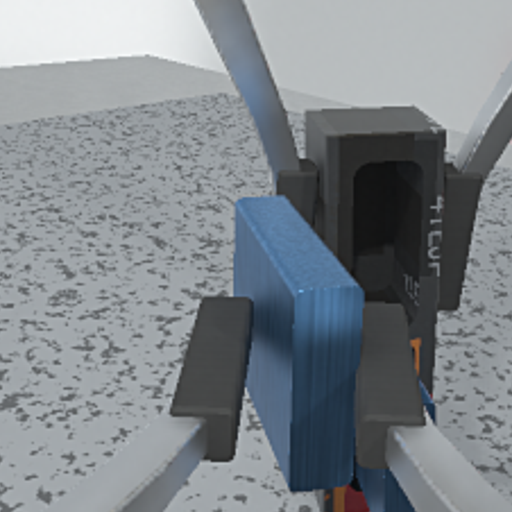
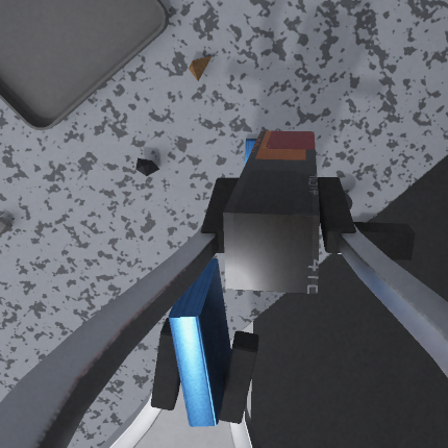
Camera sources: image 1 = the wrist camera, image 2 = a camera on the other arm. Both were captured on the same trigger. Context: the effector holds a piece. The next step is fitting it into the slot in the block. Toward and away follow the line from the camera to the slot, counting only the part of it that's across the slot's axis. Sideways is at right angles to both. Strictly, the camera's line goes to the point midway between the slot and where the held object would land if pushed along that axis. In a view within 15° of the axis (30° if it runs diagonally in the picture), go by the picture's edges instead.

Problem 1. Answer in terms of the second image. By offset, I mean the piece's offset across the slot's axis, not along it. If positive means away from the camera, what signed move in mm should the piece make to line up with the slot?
-3.3 mm
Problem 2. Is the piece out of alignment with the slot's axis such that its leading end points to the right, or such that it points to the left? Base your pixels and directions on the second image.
left
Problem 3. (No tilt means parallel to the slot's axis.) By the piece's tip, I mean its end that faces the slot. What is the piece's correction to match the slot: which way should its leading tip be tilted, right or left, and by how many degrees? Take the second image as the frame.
Right, 6 degrees
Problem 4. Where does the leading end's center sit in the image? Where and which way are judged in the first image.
(260,280)
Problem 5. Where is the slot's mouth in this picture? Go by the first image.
(386,248)
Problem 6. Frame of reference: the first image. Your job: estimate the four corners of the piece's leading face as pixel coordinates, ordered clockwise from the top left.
(234,197), (288,195), (283,356), (232,362)
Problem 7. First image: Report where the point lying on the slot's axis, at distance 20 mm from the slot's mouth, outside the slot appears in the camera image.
(419,293)
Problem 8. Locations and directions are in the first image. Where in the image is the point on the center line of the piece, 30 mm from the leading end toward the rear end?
(311,369)
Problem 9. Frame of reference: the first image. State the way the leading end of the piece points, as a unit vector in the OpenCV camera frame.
[-0.28, -0.30, 0.91]
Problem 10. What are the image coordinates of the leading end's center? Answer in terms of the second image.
(195,284)
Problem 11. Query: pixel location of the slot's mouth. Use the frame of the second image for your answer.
(279,246)
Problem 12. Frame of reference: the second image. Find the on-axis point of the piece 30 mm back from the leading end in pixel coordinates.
(209,368)
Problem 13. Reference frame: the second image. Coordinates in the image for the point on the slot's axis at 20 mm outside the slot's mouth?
(279,307)
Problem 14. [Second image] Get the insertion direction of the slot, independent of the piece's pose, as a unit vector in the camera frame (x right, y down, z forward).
[0.00, -0.97, -0.25]
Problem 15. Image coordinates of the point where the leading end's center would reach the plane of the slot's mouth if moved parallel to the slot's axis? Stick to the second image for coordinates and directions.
(193,245)
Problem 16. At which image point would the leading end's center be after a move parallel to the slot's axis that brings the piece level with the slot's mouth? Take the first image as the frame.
(250,251)
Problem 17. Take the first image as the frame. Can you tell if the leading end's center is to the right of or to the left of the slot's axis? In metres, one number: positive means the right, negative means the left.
-0.0217
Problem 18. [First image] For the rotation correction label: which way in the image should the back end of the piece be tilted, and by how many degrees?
Left, 5°
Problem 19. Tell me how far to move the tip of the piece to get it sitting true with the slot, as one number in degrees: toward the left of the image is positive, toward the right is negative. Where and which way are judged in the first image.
-5°
